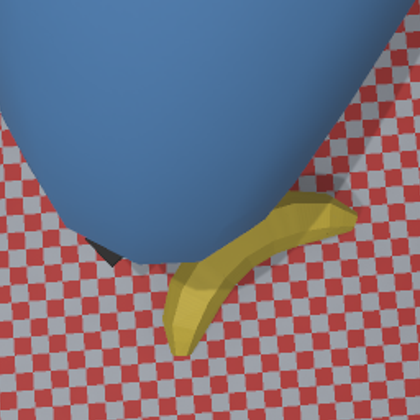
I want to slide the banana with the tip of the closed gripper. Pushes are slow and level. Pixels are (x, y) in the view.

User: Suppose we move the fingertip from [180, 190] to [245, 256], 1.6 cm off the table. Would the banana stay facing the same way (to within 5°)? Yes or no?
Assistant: Yes
